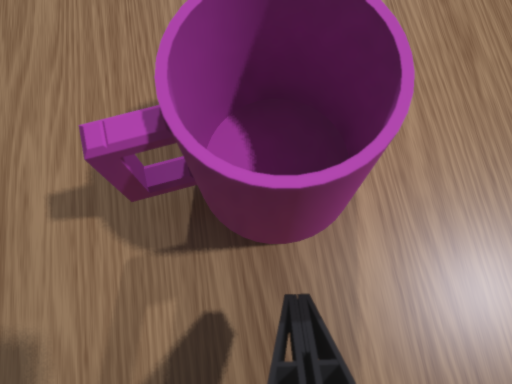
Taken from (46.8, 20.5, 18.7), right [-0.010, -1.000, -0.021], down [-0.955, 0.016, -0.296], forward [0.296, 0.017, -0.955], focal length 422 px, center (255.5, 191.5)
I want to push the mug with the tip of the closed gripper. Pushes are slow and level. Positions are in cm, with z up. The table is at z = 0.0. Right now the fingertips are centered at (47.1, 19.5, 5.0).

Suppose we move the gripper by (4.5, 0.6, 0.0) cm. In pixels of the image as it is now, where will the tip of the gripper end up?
(274, 175)

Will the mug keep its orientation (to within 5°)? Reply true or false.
true

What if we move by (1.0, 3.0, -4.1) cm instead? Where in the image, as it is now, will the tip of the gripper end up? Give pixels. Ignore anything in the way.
(216, 289)

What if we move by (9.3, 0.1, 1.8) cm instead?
(286, 22)
